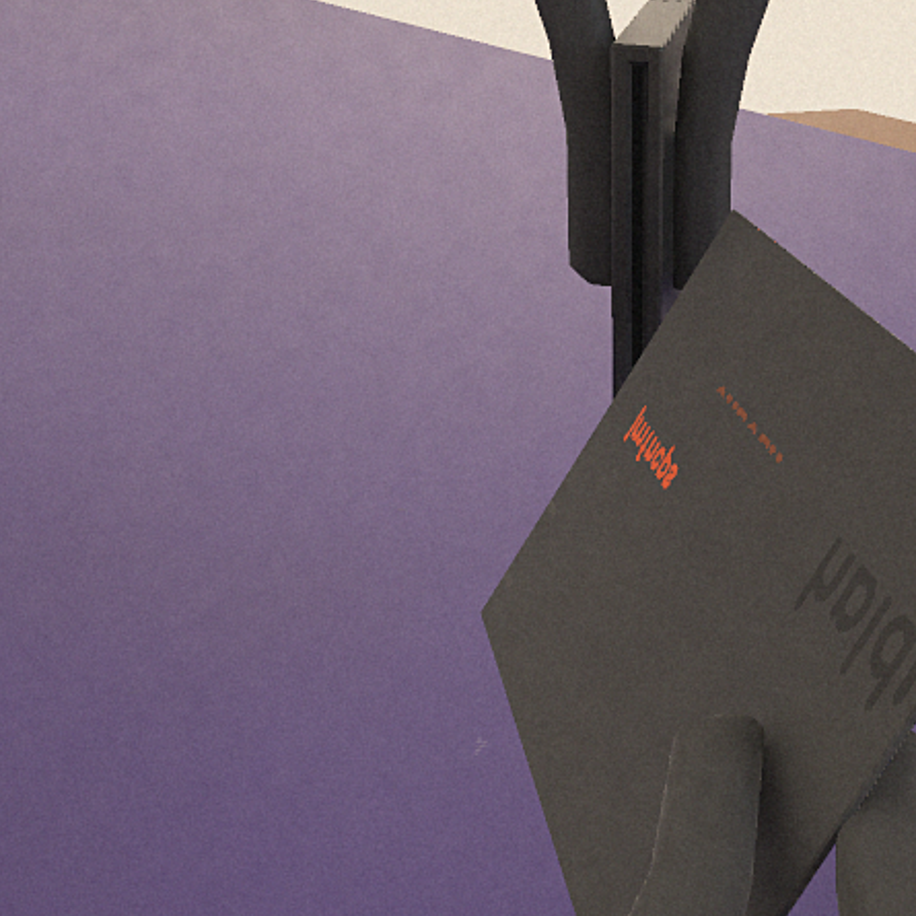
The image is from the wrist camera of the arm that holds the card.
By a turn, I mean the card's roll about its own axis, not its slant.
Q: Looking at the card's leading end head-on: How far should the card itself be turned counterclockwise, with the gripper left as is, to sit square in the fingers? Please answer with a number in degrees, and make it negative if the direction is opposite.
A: -31
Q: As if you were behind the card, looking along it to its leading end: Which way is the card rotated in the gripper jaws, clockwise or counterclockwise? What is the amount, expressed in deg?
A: Clockwise, 31°
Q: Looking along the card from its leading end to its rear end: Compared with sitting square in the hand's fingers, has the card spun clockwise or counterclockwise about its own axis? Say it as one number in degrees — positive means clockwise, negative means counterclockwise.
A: -31
